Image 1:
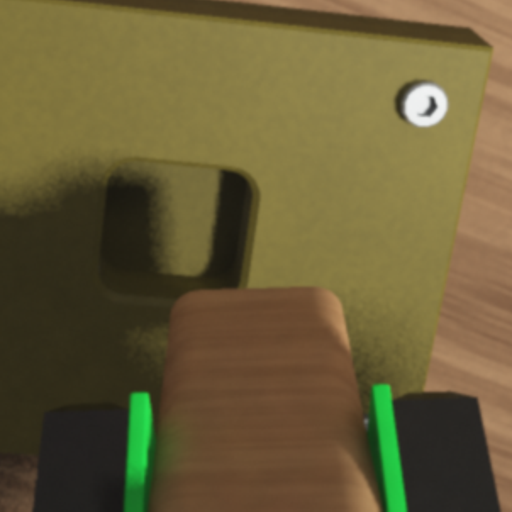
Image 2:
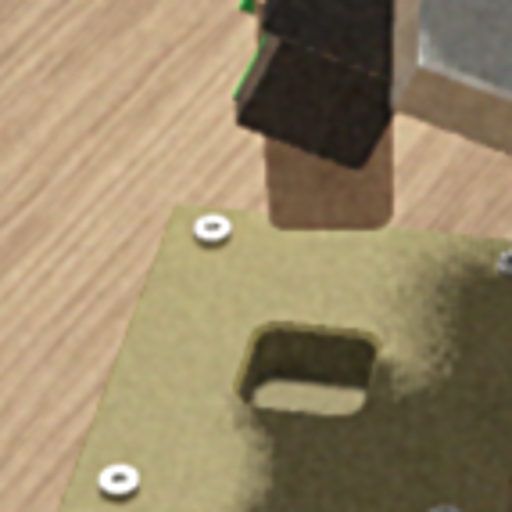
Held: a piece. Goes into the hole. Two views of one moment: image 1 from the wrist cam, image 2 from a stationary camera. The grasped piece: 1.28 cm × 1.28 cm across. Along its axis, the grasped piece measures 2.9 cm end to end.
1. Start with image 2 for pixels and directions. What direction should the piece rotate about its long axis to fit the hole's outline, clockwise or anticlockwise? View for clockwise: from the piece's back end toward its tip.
Clockwise
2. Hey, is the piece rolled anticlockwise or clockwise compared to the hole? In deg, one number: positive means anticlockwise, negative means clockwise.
10
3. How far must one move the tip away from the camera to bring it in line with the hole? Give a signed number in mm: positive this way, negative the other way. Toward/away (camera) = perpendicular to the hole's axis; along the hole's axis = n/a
-5.6
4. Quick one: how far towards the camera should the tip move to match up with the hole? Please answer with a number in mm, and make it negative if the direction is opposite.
5.6
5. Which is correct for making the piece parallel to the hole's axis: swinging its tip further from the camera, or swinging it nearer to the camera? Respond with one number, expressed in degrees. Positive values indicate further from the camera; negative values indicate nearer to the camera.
-4
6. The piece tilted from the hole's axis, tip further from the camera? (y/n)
Yes
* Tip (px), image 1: (258, 365)
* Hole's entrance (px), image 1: (175, 236)
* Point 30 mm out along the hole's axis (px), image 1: (185, 426)
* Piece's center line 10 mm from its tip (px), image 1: (261, 443)
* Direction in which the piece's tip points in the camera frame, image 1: [0.01, -0.29, 0.96]
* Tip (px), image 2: (331, 189)
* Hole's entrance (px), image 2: (308, 367)
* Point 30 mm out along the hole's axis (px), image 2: (299, 130)
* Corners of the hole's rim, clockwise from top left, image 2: (260, 321), (381, 335), (357, 414), (233, 399)
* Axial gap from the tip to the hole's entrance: 18.6 mm
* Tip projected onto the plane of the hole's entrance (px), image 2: (335, 333)
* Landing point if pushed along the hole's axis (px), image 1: (239, 259)
